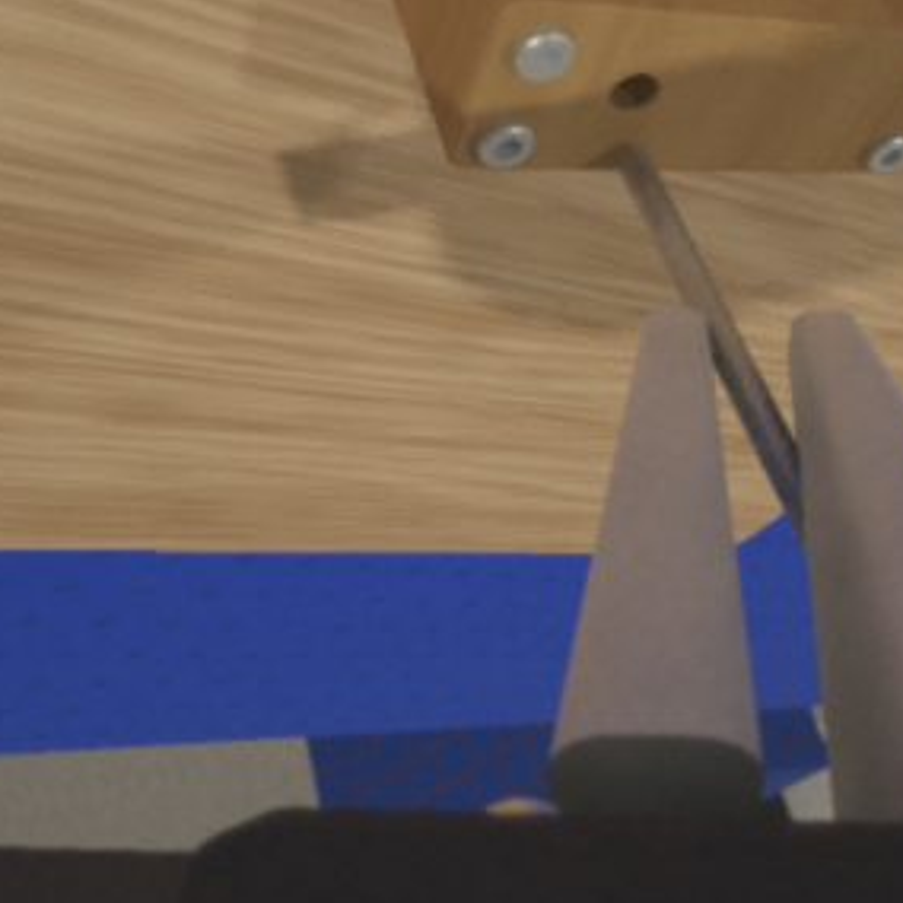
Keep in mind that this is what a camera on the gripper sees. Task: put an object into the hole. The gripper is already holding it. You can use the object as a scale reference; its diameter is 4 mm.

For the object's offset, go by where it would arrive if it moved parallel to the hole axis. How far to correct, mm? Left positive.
-3 mm

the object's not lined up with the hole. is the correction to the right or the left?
to the right

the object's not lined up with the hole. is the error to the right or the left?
to the left

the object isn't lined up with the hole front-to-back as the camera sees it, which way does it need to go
forward, toward the camera

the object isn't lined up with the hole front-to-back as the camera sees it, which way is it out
back, away from the camera

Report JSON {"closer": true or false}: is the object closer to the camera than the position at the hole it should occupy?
{"closer": false}

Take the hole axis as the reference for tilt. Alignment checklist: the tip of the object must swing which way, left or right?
right
